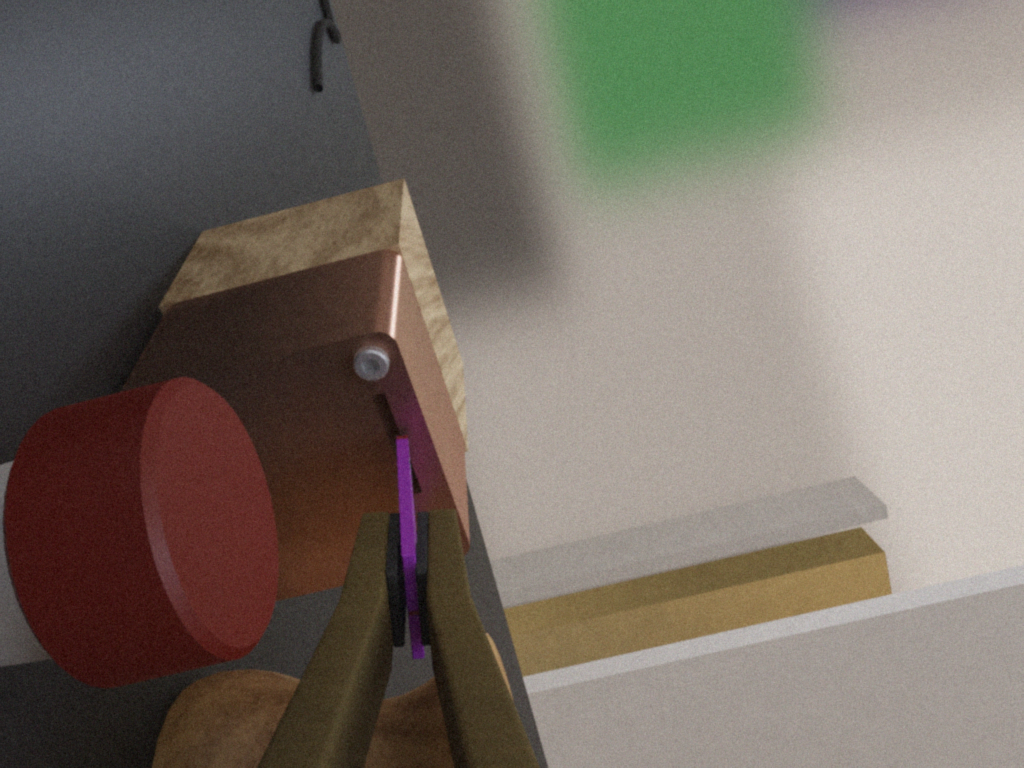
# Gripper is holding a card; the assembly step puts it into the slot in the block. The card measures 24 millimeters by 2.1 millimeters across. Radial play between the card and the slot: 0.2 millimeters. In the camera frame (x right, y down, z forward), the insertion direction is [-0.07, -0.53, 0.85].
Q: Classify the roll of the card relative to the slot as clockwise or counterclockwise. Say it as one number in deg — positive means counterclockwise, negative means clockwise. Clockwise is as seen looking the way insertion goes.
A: -13
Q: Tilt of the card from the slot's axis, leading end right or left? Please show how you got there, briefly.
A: Leading end at (406, 485)
30 mm back along its center line: (413, 600)
If it were straight, that would be at (402, 600)
The difference has a component of 11.0 px right
At about 6.13 px/mm, that's 11.0 / 6.13 = 1.8 mm
Its rear end leans asin(1.8 / 30) = 3° that way, so its leading end points left
=> Left
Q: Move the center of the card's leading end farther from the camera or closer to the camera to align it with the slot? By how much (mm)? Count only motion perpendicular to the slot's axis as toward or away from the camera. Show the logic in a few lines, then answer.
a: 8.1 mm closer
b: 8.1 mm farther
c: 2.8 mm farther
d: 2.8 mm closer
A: Leading end at (406, 485), slot at (398, 446)
Gap along the axis ≈ 1.7 mm
Pushed straight in, it lands at (406, 479)
Its miss has a component of 33.5 px farther from the camera
Scale that way ≈ 4.16 px/mm
Offset = 33.5 / 4.16 = 8.1 mm
=> a
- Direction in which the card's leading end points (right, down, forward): [-0.13, -0.53, 0.84]
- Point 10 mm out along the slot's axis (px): (396, 478)
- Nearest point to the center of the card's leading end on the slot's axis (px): (397, 451)
